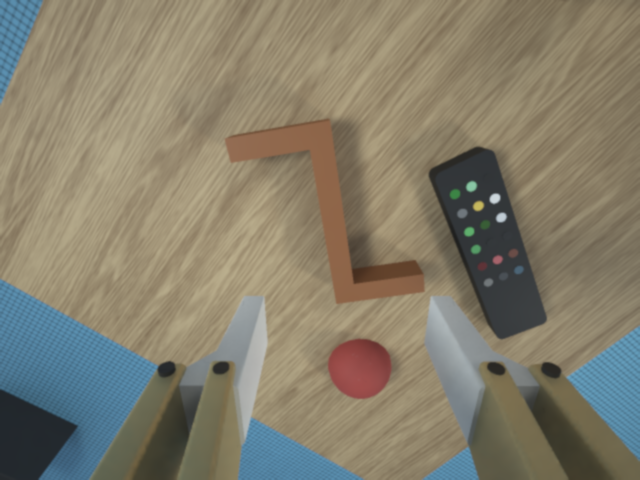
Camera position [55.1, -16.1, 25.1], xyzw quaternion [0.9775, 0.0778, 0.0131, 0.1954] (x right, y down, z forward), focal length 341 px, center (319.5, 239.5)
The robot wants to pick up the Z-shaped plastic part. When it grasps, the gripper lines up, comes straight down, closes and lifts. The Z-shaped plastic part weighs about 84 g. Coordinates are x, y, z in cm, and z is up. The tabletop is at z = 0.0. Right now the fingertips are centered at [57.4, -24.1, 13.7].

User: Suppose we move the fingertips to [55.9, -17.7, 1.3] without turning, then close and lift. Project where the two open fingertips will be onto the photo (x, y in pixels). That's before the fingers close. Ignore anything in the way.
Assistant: [281, 126] and [379, 126]

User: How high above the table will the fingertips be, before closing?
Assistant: 1.3 cm

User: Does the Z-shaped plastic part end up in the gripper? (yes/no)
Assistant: no
